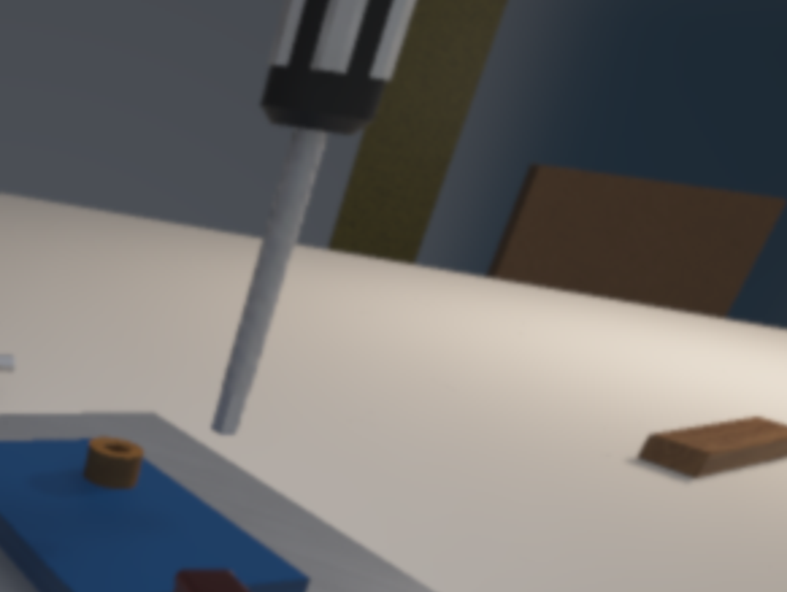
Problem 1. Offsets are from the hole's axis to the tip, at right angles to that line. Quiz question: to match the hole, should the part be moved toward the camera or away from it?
Away from it
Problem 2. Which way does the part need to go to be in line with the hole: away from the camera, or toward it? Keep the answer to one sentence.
It needs to go away from the camera.
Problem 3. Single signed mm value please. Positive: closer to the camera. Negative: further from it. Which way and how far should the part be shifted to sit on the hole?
-16
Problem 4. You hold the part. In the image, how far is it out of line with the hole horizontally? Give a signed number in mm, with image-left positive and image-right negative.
-25 mm
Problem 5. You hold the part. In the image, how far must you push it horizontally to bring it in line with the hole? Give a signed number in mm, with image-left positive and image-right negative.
+25 mm
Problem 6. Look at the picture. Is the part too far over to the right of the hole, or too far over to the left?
right
